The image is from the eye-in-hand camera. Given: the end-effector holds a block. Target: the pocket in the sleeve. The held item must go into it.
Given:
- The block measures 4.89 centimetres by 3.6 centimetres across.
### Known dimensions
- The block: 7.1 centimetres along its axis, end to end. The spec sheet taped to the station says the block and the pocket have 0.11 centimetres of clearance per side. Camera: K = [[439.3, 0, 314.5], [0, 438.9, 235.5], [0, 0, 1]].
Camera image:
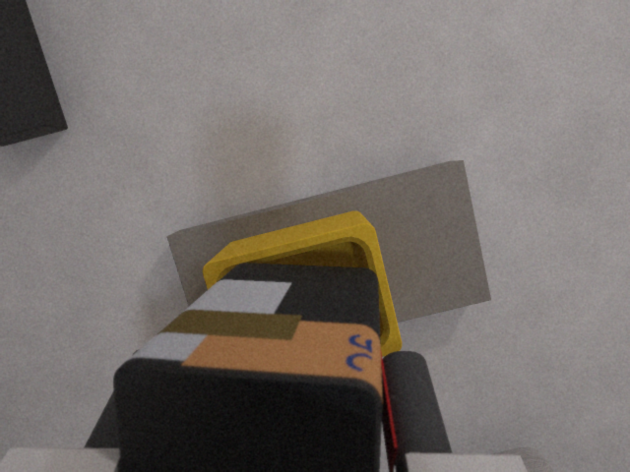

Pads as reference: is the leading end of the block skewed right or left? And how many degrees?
Right, 7°

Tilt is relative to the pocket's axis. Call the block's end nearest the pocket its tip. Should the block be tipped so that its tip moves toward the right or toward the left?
Its tip should move toward the left.

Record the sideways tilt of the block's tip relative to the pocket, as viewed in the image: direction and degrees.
Right, 7°

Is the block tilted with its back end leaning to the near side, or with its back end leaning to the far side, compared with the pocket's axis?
Far side

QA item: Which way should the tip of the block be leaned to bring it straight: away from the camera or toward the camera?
The tip should be leaned 3° away from the camera.

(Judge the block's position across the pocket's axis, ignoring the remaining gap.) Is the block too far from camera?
Yes

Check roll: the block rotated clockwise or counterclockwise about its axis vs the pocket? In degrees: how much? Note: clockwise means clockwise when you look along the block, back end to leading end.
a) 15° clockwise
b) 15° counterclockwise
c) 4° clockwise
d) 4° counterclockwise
a

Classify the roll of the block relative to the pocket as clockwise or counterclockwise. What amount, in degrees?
Clockwise, 15°

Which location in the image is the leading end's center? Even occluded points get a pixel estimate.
[303, 315]

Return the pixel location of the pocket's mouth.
[303, 309]

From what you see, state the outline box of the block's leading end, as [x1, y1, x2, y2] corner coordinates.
[234, 264, 375, 367]

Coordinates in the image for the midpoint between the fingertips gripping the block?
[278, 362]

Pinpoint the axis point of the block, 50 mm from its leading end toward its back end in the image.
[269, 398]

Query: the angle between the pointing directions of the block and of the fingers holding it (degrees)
18°

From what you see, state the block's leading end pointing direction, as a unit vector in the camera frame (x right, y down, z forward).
[0.13, -0.20, 0.97]

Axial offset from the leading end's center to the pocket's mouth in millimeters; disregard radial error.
5 mm

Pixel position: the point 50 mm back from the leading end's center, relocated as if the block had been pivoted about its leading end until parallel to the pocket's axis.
[297, 390]

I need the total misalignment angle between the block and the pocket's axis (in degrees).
8°
